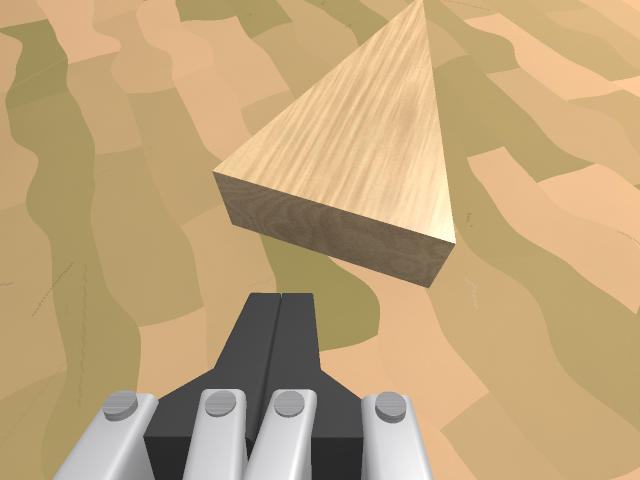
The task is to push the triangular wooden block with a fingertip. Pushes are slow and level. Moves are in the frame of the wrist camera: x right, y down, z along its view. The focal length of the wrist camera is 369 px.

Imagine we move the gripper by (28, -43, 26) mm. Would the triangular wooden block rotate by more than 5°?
Yes.
